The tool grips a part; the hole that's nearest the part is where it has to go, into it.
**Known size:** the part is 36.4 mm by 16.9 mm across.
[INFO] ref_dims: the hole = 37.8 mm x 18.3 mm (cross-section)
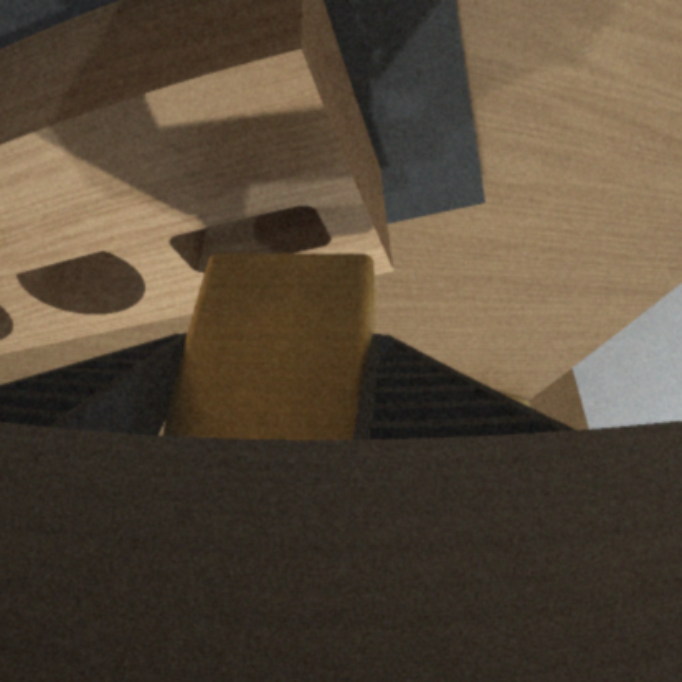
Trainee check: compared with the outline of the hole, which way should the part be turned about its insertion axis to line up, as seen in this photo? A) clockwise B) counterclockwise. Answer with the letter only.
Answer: B
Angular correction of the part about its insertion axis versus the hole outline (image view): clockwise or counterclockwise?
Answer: counterclockwise
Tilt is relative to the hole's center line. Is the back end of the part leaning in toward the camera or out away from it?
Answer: toward
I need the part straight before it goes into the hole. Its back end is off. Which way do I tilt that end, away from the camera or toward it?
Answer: Away from the camera.
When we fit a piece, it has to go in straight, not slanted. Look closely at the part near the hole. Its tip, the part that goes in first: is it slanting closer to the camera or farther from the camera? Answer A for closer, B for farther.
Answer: B
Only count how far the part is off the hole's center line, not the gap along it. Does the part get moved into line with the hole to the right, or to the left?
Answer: left
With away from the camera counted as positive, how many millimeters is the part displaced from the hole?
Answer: -7.0 mm
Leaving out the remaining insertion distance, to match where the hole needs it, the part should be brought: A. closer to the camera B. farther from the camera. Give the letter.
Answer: B
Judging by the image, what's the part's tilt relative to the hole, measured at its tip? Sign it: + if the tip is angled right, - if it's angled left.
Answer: 9°
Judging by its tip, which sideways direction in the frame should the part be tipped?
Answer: Left
